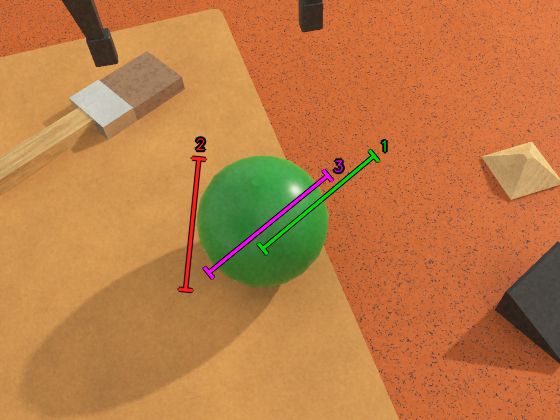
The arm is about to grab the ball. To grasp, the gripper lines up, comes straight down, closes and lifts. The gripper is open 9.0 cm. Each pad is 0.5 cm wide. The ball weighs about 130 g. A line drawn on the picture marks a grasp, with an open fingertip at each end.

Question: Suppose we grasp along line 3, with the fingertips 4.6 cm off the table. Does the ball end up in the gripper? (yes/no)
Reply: yes
